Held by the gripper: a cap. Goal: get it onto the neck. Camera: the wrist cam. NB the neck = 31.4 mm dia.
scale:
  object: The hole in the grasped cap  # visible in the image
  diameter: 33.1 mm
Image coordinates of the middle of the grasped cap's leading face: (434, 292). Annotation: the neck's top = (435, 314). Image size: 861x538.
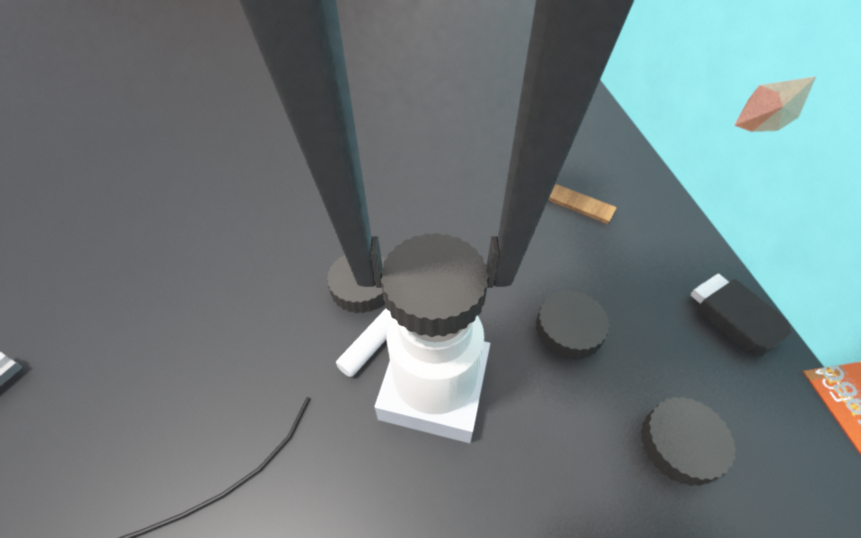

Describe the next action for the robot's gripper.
It's lined up and straight, so guide it straight on.
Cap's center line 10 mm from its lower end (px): (434, 276)
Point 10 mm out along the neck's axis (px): (435, 300)
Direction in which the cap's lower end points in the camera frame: [0.00, 0.61, 0.79]
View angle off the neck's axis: 32 degrees
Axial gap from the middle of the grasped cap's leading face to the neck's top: 16.4 mm
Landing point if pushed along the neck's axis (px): (434, 315)
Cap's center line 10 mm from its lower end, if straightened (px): (434, 276)
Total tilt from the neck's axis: 0 degrees
